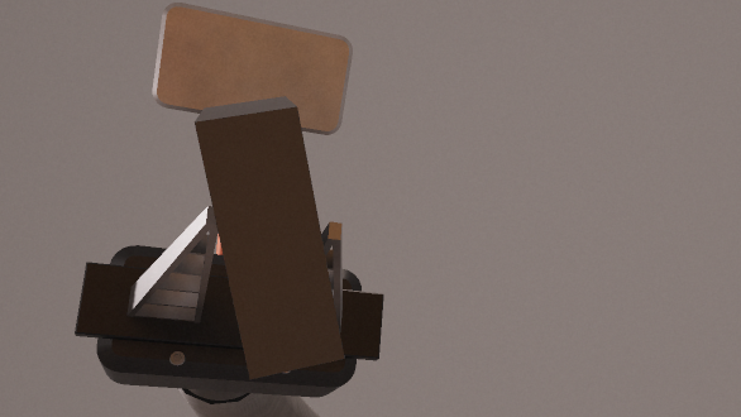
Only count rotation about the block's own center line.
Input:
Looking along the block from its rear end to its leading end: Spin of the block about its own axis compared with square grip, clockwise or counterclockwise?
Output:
clockwise
